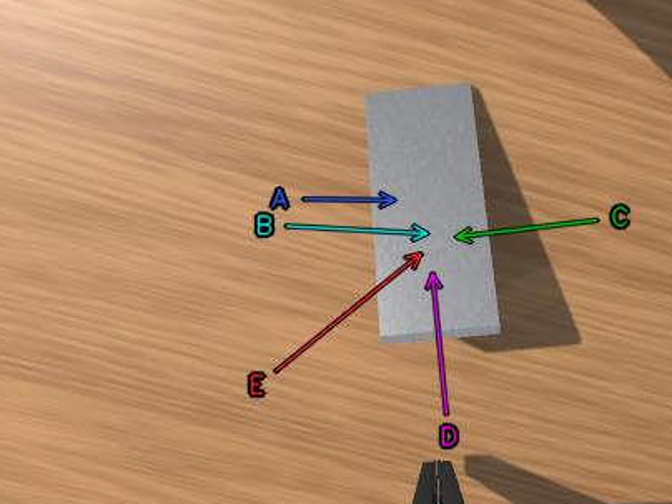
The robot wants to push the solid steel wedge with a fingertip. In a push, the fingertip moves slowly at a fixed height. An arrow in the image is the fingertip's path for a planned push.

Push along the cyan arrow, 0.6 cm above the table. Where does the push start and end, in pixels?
From (286, 226) to (427, 233)

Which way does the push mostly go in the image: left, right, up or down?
right

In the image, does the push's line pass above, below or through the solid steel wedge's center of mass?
Through it

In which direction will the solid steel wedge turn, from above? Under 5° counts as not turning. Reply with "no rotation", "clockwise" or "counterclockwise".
no rotation
